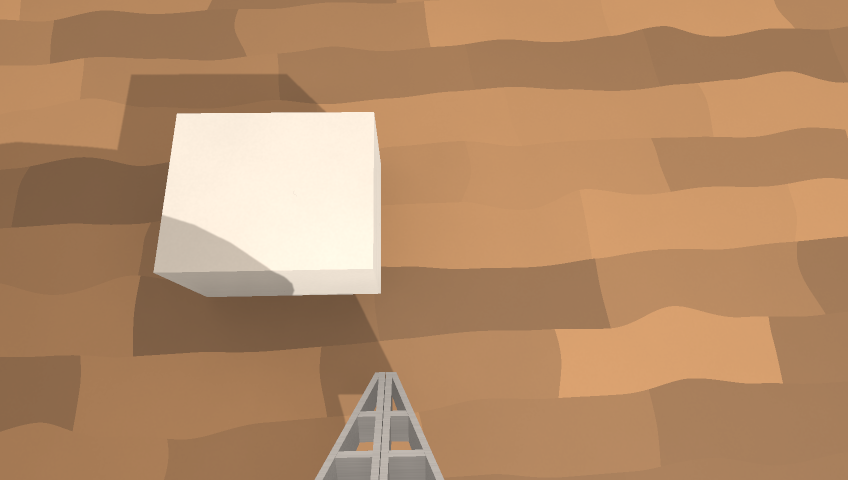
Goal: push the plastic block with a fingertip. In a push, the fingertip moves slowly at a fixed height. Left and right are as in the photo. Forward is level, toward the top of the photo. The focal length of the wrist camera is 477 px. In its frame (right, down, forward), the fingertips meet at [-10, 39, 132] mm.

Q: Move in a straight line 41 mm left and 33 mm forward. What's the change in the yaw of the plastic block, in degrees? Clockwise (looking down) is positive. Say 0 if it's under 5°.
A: 18

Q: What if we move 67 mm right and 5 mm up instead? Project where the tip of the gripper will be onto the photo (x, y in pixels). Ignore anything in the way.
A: [633, 381]
